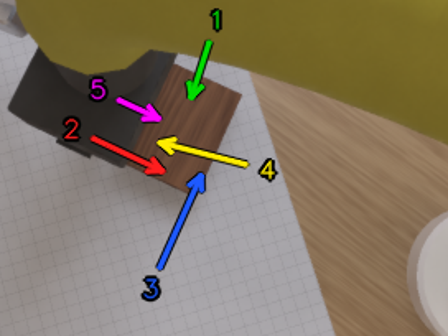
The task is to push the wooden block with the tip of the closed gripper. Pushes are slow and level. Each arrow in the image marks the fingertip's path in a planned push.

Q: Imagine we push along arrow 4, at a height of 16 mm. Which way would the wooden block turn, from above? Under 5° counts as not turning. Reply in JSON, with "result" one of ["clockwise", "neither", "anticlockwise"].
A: {"result": "clockwise"}
